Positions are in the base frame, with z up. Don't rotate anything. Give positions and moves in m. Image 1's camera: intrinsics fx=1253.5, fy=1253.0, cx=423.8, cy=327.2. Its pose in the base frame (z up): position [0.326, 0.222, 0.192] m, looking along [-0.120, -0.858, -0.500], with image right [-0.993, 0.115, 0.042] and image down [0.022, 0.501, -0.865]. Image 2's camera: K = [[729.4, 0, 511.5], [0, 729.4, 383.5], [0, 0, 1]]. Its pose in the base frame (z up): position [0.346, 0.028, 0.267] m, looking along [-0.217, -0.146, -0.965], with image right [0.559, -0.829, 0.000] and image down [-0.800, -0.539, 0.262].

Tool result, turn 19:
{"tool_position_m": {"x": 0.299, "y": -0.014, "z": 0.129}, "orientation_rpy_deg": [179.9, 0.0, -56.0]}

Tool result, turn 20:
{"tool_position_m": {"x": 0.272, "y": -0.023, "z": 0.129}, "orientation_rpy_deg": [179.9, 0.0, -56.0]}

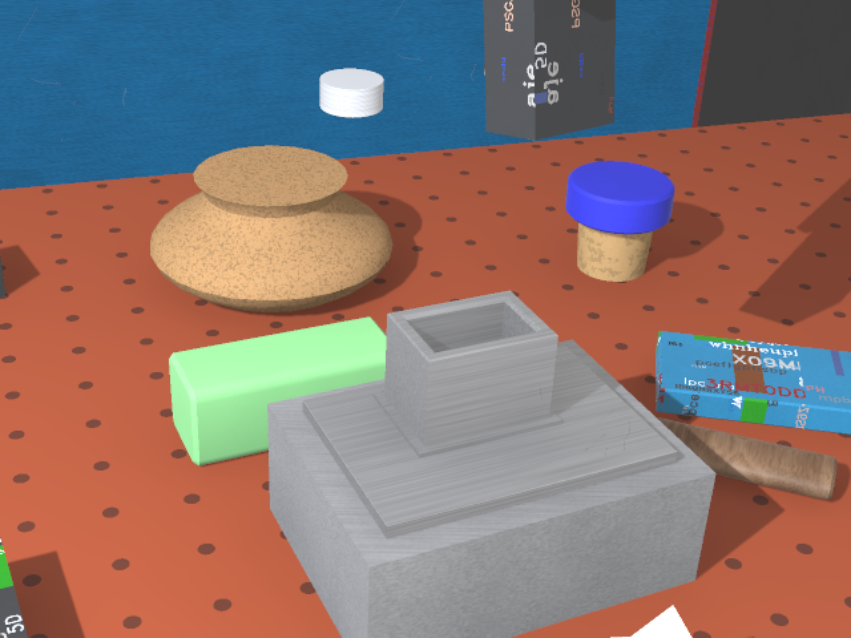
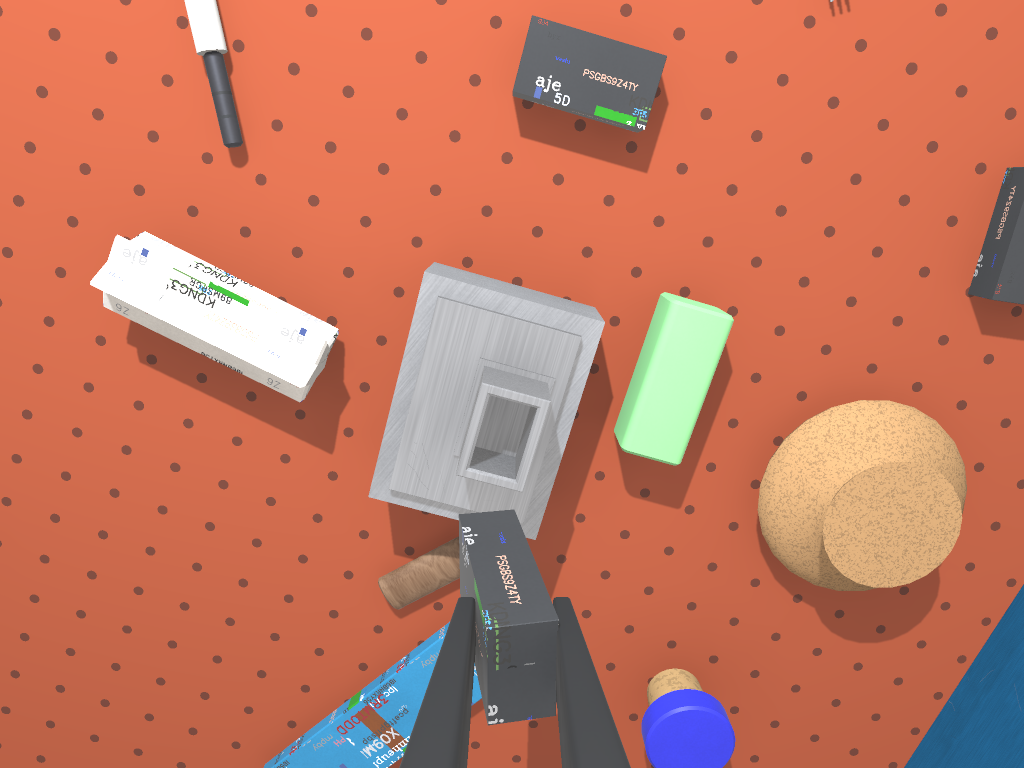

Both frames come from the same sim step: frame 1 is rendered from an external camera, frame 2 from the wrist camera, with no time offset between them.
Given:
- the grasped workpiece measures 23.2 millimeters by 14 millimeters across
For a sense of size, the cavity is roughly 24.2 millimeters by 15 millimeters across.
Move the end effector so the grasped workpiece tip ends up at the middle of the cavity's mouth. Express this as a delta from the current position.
{"x": 0.015, "y": 0.006, "z": -0.043}

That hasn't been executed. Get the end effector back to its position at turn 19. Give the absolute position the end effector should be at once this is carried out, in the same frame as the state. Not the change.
{"x": 0.299, "y": -0.014, "z": 0.129}
